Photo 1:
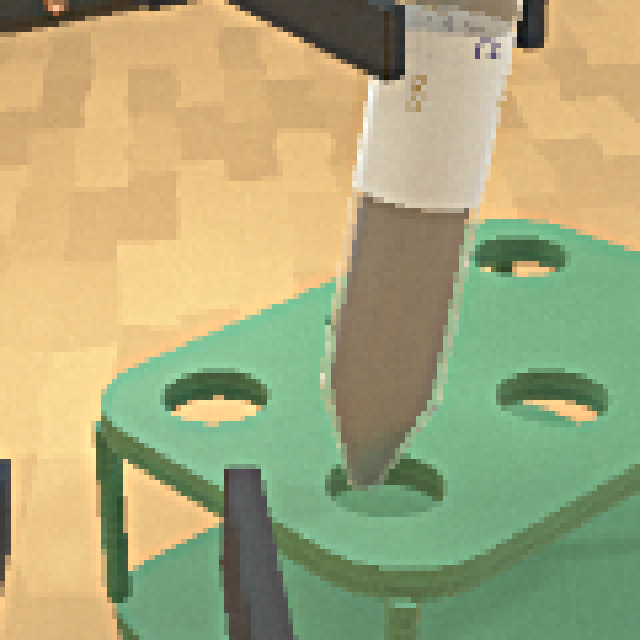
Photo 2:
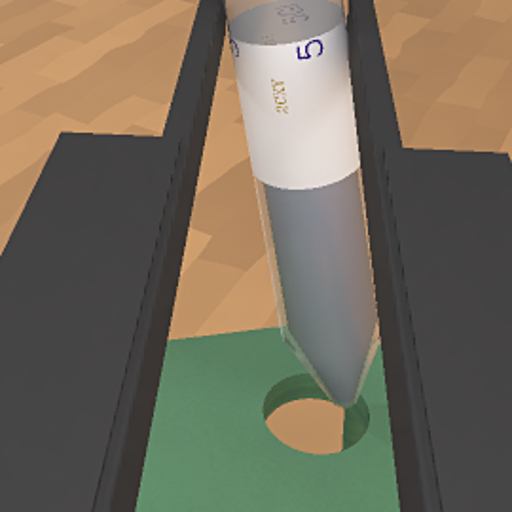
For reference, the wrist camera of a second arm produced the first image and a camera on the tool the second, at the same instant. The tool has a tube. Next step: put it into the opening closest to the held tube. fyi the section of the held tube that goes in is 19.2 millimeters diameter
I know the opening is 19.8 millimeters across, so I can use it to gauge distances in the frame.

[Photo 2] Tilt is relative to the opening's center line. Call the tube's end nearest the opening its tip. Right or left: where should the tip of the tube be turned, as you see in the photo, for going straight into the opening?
left

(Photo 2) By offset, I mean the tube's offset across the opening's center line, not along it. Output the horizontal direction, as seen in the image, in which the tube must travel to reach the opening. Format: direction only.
left

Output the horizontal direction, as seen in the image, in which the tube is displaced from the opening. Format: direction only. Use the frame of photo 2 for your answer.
right

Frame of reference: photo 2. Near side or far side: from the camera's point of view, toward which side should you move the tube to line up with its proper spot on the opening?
Near side

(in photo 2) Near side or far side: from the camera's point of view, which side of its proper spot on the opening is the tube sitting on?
Far side

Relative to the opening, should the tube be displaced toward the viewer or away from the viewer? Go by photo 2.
Toward the viewer
